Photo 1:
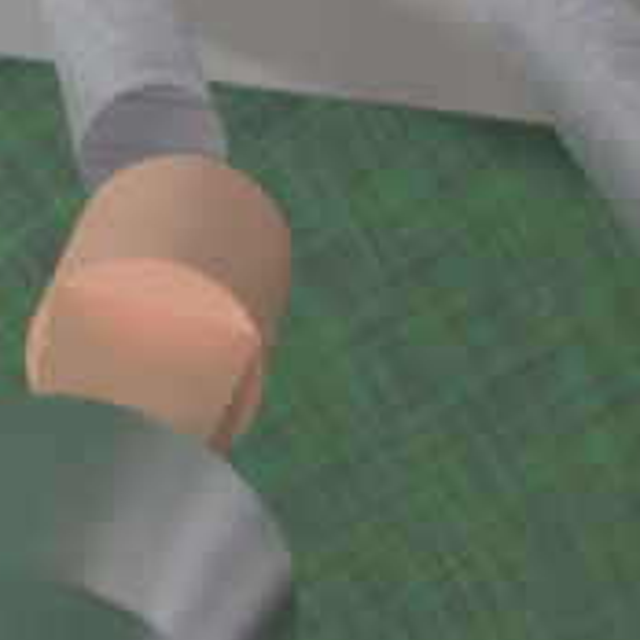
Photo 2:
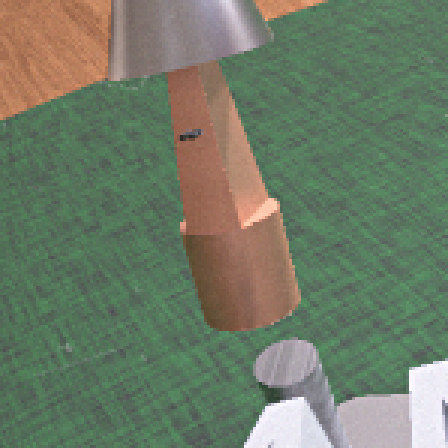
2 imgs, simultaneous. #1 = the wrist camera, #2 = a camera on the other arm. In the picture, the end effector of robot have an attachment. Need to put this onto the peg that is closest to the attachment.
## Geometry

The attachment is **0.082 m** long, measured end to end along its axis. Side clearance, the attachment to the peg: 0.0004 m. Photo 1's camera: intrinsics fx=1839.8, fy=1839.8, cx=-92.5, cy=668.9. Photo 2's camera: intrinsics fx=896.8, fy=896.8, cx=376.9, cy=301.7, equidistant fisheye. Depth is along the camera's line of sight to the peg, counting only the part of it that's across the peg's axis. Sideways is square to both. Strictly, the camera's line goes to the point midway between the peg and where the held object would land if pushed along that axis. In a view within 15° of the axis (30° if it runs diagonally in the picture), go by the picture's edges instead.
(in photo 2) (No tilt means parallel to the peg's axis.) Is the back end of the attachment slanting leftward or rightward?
It slants rightward.

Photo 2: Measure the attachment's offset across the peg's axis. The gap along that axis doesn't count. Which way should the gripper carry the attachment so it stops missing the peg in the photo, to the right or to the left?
It should carry it to the right.

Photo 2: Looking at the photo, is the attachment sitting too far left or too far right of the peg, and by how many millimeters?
Too far left, 2 mm

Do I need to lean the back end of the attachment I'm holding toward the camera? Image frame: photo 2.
Yes.
